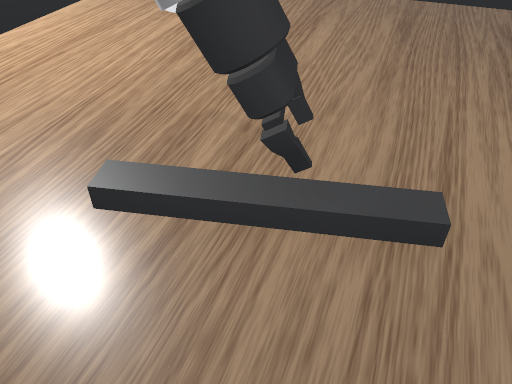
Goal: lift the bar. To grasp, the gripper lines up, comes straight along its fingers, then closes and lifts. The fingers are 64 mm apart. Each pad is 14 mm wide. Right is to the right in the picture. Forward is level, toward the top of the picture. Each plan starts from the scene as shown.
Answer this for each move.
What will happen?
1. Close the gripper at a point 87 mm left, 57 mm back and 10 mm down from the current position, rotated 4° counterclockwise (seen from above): It's held firmly, and lifts cleanly.
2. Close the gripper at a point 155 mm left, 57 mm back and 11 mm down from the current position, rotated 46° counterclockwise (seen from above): A finger catches its edge, and pushes it aside.
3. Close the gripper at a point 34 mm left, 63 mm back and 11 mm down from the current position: It's held firmly, and lifts cleanly.
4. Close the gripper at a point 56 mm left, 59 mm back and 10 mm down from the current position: It's held firmly, and lifts cleanly.
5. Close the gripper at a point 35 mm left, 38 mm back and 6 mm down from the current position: A finger hits the bar on the way in.
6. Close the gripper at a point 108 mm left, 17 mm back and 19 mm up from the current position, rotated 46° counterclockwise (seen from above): The fingers miss it, and close on air.
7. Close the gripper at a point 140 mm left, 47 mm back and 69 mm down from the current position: A finger hits the table on the way in.
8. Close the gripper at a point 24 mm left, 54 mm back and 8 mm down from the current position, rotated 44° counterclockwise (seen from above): A finger hits the bar on the way in.
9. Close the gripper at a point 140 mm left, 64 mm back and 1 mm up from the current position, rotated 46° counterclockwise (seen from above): It slips out of the fingers as they lift.
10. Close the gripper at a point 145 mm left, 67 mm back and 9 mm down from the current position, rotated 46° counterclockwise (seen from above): It slips out as the fingers close.
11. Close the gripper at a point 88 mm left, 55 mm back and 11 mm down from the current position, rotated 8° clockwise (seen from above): It's held firmly, and lifts cleanly.
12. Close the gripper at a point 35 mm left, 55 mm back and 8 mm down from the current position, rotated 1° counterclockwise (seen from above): It's held firmly, and lifts cleanly.
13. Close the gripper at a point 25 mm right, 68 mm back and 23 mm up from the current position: The fingers miss it, and close on air.
